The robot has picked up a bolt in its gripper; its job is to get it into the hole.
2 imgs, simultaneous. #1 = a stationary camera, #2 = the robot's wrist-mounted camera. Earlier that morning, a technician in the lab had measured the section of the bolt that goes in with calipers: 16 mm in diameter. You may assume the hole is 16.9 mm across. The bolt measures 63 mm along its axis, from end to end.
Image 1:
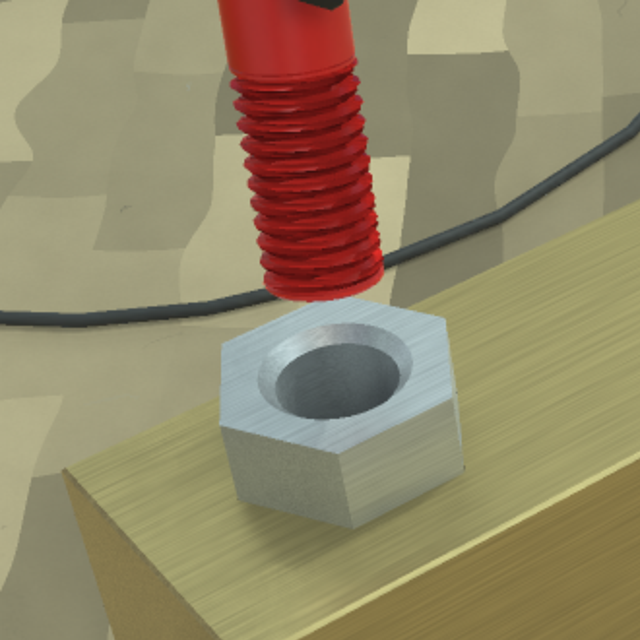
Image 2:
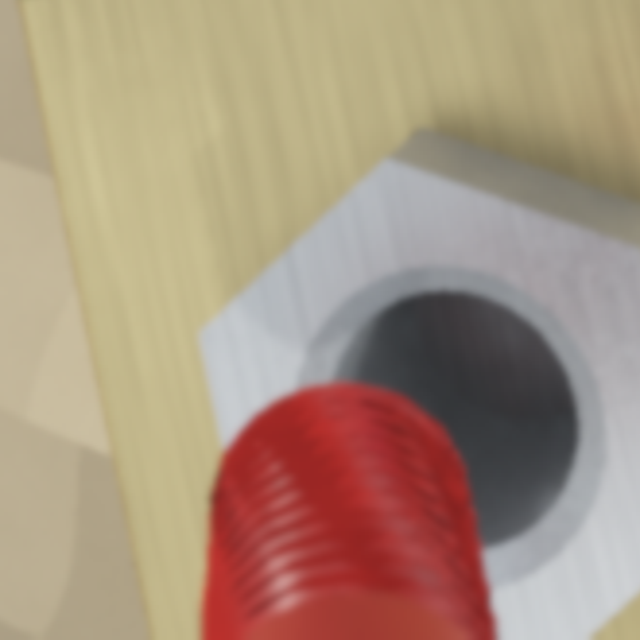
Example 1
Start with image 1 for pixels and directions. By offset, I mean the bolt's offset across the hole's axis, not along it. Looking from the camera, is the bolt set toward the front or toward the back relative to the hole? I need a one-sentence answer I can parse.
It is set toward the front.
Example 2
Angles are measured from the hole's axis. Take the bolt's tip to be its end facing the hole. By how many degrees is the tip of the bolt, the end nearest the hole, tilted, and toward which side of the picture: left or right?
3° to the left
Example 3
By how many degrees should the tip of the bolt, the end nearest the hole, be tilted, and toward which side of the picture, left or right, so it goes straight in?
3° to the right
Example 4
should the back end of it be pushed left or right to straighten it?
left
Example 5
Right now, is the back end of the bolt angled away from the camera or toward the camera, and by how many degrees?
Away from the camera, 15 degrees
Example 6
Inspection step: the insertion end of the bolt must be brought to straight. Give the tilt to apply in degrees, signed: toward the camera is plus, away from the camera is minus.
-15°
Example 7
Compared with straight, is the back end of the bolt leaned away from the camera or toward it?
Away from the camera
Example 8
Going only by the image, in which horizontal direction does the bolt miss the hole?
Rightward
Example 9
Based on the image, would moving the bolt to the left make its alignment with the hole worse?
No
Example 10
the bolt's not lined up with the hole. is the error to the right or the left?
to the right
